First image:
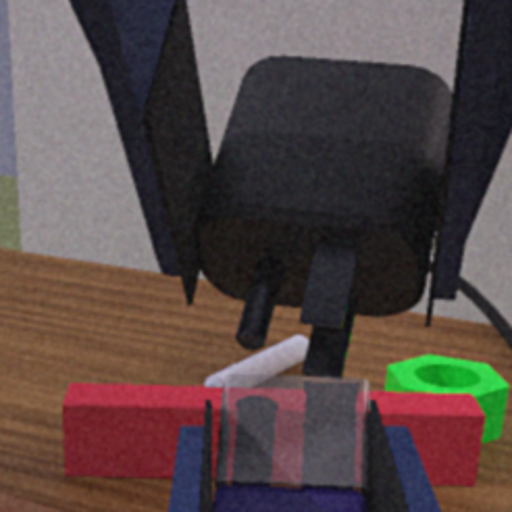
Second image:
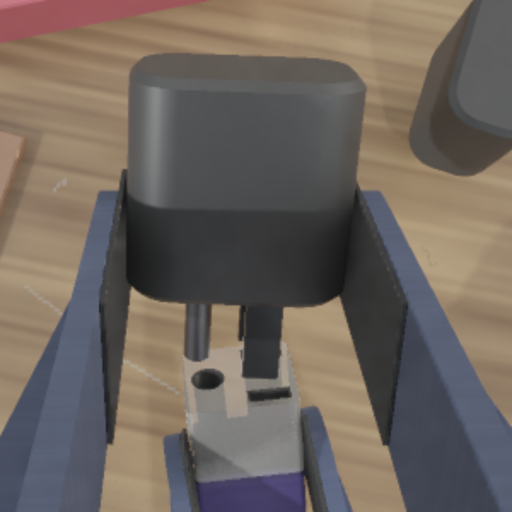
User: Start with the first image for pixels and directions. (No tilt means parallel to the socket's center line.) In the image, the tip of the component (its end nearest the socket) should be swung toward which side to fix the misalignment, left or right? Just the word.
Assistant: right
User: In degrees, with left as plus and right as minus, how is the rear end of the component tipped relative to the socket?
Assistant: -9°
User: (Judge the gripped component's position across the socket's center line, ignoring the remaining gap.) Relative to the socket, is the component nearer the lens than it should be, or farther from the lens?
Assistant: Nearer
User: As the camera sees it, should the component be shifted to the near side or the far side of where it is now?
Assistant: the far side
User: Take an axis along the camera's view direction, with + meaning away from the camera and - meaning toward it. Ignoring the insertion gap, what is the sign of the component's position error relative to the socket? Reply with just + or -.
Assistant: -
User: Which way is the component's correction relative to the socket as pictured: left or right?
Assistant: Right
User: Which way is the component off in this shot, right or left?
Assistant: It's off to the left.
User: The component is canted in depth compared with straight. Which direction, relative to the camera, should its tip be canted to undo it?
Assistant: Away from the camera
